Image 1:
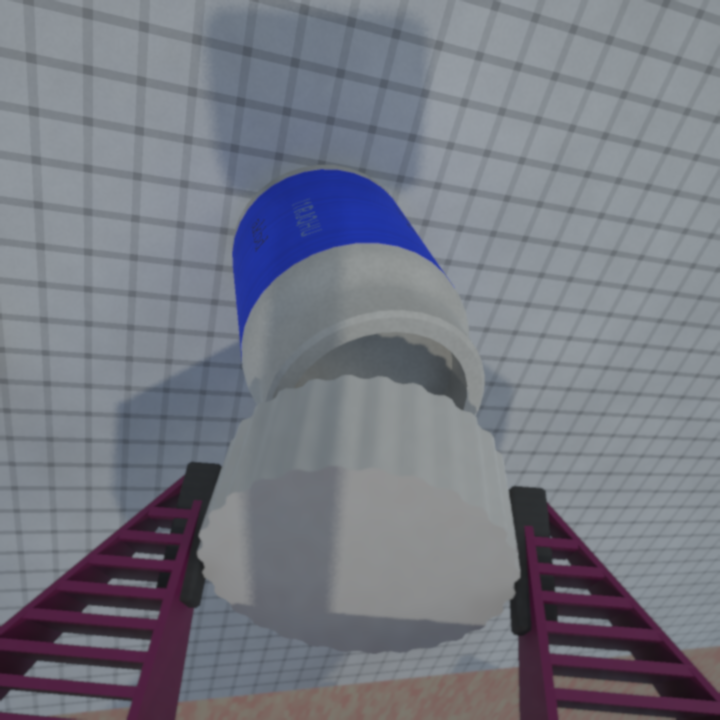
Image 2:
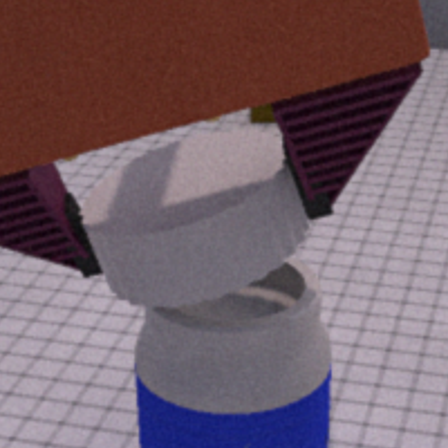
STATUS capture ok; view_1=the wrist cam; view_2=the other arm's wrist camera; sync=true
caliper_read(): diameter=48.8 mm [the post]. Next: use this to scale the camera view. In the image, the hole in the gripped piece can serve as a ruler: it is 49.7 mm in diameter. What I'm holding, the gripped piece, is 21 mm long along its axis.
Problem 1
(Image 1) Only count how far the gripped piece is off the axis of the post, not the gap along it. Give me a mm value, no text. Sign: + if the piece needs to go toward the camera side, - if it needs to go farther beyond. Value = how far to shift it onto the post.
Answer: 4.5

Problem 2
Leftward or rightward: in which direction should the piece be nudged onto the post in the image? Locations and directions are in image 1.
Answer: Rightward

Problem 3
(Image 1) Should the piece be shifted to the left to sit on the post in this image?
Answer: No

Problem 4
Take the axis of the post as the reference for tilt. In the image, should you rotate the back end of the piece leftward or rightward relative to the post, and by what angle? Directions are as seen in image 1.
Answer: Rightward, 16.5°

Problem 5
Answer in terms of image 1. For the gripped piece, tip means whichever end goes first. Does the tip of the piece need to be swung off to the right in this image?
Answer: No.

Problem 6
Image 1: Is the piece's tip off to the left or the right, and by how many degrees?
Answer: The right, 16.5°
